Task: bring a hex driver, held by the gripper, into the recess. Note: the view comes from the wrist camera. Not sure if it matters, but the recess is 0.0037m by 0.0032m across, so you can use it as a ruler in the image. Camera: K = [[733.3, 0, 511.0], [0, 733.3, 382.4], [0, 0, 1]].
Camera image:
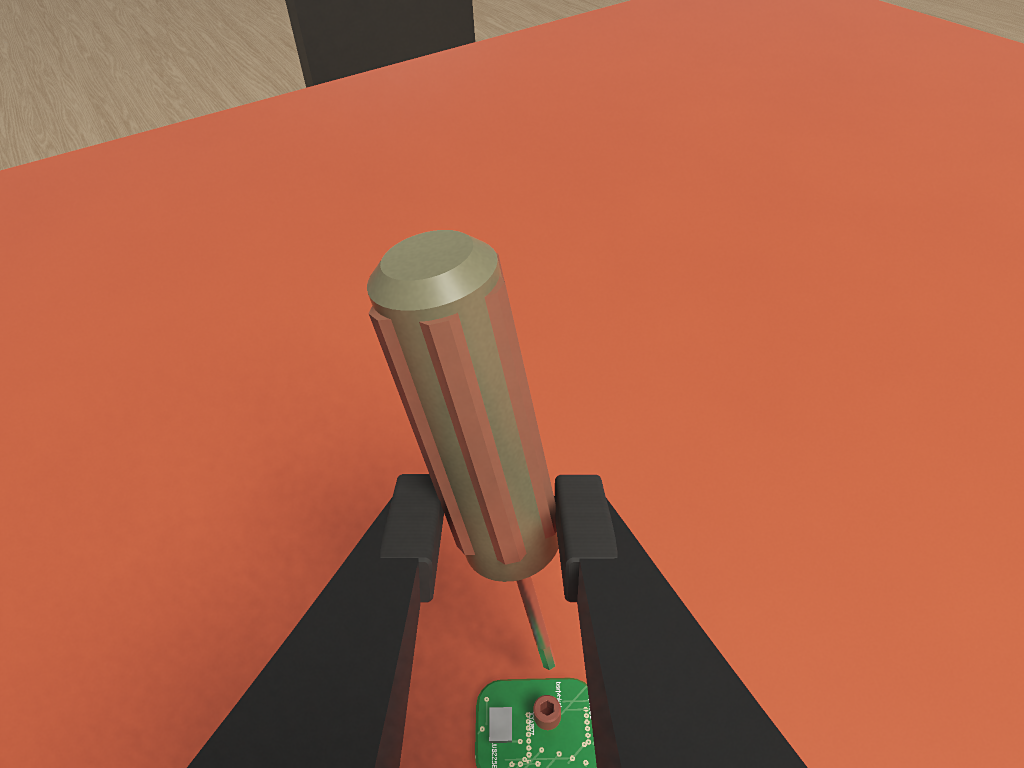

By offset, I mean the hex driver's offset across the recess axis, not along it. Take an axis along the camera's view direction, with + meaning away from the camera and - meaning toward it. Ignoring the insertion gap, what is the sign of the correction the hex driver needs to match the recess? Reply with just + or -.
-
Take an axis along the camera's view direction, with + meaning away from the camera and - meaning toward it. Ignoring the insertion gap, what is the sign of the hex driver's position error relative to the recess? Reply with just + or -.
+
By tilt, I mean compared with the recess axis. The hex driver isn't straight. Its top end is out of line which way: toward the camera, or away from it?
away
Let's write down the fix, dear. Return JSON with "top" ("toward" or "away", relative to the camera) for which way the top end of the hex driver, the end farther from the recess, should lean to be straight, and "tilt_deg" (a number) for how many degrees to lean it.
{"top": "toward", "tilt_deg": 4}
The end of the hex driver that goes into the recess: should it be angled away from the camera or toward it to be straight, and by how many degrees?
Away from the camera, 4°
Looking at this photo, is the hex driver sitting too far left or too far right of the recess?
It's sitting too far right.
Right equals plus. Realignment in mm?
-0.8 mm
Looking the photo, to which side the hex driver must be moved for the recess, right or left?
Left
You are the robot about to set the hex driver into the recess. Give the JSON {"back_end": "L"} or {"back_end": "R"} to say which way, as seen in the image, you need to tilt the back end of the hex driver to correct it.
{"back_end": "R"}
